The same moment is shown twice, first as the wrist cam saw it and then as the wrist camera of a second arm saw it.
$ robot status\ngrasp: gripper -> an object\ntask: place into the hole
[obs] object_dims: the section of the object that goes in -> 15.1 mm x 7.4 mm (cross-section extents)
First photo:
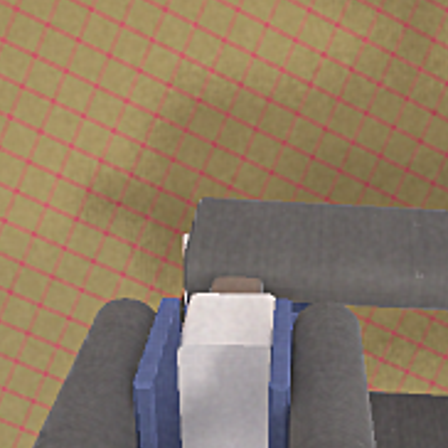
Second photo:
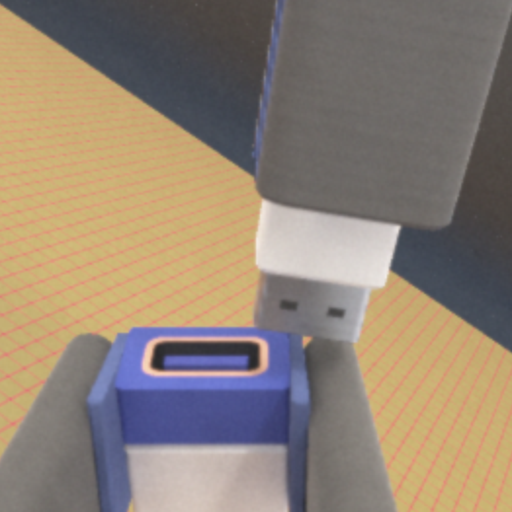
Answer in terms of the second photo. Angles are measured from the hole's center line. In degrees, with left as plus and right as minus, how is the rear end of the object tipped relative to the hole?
-9.8°

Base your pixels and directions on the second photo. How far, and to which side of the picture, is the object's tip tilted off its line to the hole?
9.8° to the left

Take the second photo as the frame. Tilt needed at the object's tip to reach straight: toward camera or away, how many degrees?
Away, 7.8°

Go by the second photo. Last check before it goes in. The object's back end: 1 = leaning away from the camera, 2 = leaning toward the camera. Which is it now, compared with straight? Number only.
1

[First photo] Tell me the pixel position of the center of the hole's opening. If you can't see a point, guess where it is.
[243, 386]

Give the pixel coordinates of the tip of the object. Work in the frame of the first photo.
[238, 325]

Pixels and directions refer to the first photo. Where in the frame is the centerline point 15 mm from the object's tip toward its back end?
[231, 369]

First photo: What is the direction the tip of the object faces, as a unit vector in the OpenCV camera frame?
[-0.01, -0.48, 0.88]

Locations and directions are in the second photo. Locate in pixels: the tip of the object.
[304, 326]

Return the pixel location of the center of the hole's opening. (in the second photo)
[206, 356]

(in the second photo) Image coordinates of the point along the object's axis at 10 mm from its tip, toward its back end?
[318, 260]

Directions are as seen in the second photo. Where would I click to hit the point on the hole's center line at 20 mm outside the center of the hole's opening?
[198, 227]

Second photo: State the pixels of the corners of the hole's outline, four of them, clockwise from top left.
[154, 341], [260, 341], [260, 371], [148, 371]

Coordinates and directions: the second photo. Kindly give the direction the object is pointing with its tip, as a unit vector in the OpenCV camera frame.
[-0.17, 0.86, 0.49]

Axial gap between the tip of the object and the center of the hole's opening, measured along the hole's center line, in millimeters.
4.3 mm

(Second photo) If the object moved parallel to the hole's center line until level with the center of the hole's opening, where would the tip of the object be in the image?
[303, 351]

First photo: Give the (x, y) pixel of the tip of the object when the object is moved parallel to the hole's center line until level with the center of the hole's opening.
[236, 310]

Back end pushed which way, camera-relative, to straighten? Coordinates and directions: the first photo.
Away from the camera.

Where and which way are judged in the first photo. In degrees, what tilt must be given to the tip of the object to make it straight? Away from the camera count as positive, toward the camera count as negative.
-10.6°

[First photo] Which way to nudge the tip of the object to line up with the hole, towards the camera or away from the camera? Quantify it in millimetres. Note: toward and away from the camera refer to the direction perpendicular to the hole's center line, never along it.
14.3 mm away

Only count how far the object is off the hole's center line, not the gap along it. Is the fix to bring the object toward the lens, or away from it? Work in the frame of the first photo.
Away from the lens, 14.3 mm.
